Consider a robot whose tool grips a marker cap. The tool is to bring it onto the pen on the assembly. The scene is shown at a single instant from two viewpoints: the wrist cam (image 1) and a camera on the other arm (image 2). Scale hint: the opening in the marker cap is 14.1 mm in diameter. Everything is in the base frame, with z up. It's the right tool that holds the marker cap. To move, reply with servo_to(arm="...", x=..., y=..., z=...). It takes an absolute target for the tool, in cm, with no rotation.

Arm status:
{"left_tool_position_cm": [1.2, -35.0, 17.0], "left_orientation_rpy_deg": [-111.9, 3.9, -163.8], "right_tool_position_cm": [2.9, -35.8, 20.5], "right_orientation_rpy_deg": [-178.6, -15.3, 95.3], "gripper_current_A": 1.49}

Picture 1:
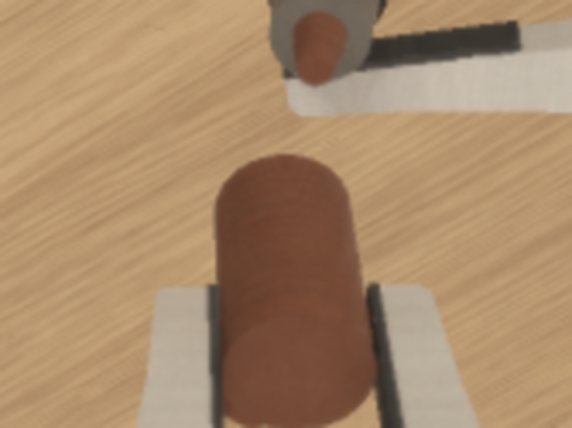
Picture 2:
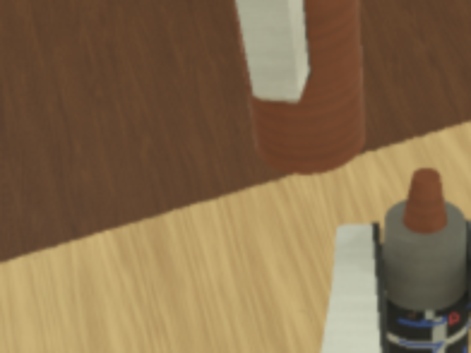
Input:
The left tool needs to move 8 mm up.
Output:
servo_to(arm="left", x=1.2, y=-35.0, z=17.8)
